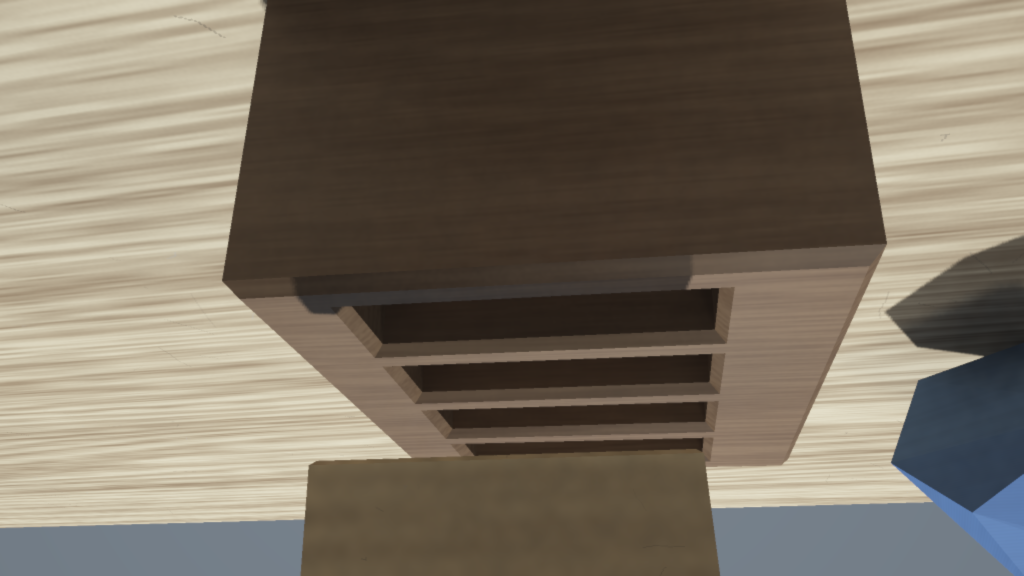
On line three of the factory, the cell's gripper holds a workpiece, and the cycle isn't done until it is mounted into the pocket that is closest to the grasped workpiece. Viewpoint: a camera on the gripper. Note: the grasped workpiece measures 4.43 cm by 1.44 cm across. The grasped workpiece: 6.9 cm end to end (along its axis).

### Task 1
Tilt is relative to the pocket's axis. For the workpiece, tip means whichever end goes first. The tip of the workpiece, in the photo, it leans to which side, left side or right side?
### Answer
left

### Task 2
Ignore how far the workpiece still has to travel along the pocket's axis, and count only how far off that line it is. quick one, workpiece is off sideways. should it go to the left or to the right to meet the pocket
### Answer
to the right

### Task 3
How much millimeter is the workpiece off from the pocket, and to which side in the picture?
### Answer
3 mm to the left

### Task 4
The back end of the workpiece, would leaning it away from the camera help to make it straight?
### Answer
Yes

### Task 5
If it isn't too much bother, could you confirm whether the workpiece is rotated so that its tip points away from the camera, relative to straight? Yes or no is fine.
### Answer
Yes

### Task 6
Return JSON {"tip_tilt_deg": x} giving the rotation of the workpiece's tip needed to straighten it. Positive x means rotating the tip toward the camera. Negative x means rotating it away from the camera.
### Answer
{"tip_tilt_deg": 3}

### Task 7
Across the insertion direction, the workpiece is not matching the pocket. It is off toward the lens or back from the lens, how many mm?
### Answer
Back from the lens, 1 mm.

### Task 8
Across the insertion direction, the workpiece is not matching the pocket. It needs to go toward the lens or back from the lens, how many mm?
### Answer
Toward the lens, 1 mm.
